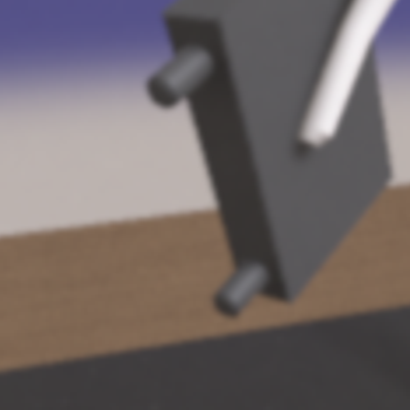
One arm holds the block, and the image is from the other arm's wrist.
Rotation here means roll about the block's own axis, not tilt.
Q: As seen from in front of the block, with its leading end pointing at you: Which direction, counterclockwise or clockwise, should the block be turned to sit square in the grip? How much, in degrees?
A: clockwise, 7 degrees
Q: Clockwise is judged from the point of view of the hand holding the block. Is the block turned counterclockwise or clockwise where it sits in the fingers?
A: clockwise
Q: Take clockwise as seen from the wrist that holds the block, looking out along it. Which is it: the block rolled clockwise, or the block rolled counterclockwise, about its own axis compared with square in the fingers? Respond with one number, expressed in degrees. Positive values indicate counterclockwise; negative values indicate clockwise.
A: -7
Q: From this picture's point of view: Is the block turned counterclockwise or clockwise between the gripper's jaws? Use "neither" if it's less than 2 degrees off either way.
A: counterclockwise
